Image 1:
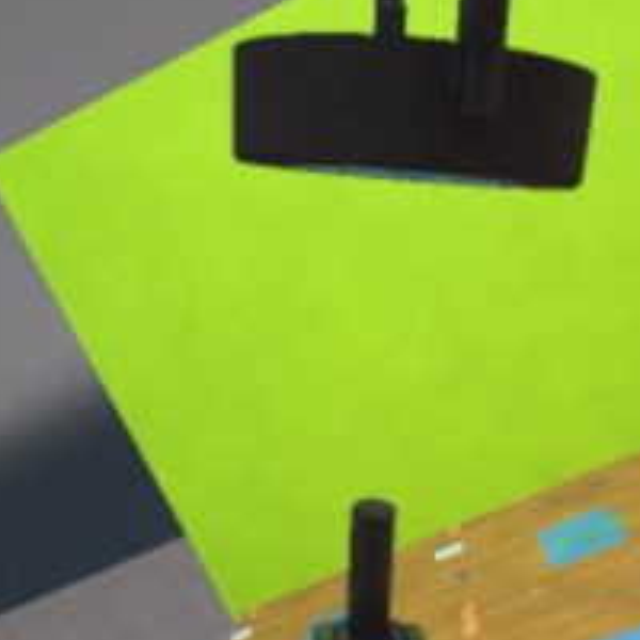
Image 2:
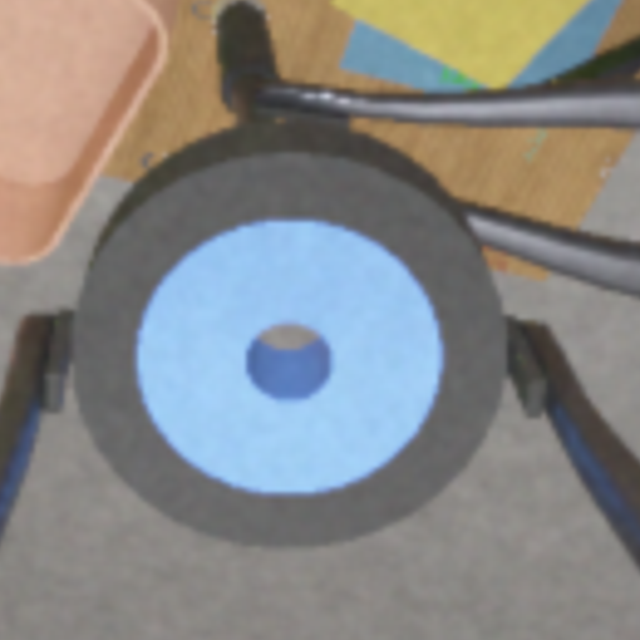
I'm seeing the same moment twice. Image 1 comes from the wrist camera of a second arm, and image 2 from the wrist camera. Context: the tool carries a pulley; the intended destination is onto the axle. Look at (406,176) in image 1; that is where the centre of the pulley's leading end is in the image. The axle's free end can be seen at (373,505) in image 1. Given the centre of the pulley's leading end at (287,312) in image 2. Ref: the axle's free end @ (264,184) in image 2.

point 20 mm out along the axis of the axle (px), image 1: (379,377)
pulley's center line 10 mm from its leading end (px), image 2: (289,350)
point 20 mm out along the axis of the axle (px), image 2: (272,238)
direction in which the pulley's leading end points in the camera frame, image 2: [-0.02, -0.36, 0.93]
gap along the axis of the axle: 47.1 mm
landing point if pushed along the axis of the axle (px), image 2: (266,169)
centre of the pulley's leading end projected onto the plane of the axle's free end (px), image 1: (388,504)

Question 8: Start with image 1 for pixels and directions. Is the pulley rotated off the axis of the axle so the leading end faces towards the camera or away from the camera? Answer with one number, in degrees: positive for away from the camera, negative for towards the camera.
-4

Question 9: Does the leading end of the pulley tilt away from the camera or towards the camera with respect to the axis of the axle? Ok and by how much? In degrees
towards, 4 degrees

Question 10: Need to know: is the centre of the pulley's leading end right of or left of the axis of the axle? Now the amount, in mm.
right, 2.3 mm
